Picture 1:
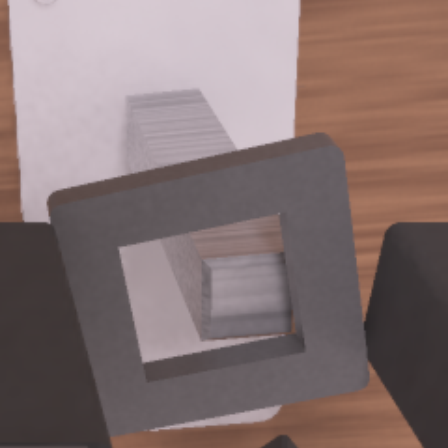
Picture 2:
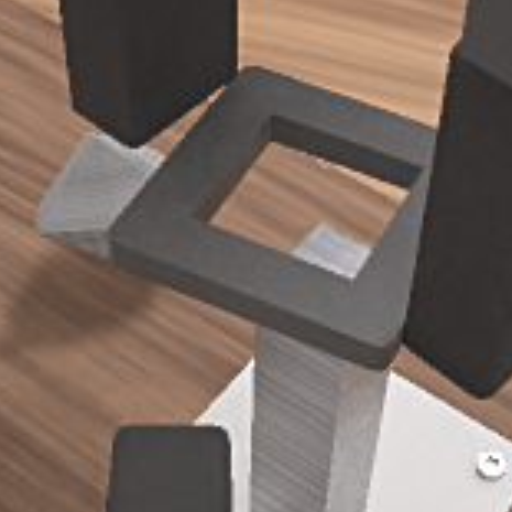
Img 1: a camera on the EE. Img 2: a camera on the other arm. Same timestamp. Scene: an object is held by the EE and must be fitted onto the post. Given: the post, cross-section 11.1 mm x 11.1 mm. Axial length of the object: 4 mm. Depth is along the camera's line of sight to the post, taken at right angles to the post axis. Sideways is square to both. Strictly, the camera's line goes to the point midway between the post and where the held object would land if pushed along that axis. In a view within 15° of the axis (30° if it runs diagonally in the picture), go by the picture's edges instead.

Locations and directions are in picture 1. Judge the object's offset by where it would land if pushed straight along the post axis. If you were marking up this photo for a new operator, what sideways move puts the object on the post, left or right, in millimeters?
Right, 3.7 mm
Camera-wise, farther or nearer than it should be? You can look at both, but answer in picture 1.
Nearer
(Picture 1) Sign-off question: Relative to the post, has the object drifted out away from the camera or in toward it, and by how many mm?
In toward the camera, 5.3 mm
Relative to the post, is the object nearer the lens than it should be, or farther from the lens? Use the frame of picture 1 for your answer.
Nearer
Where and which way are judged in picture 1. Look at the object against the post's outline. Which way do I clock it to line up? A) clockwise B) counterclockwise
A
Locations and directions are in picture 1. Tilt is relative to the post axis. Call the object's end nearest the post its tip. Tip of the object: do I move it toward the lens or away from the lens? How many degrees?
Toward the lens, 2°
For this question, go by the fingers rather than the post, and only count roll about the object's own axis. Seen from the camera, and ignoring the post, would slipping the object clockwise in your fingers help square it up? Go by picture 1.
Yes
